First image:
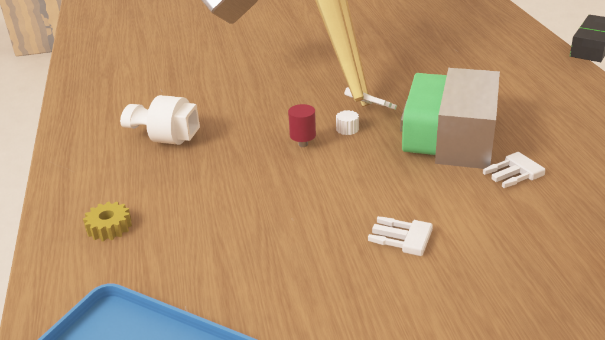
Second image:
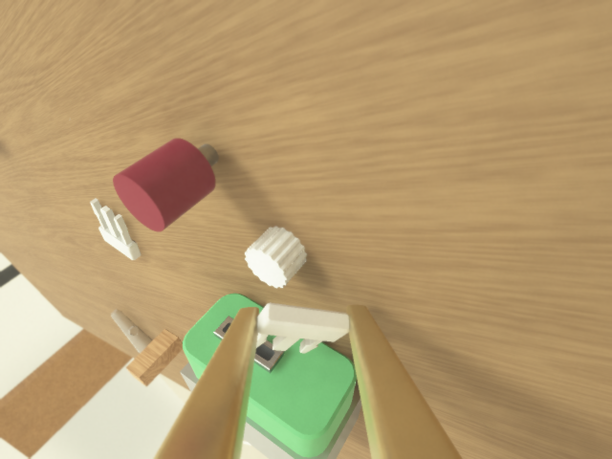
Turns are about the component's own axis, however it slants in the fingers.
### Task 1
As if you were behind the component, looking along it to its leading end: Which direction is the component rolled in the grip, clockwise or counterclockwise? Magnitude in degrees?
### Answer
Clockwise, 2°
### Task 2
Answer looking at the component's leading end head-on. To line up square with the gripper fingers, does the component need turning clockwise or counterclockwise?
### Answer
Clockwise
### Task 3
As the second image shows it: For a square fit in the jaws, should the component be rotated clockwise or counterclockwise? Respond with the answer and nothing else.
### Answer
Counterclockwise
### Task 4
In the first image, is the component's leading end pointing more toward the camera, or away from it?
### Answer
Toward
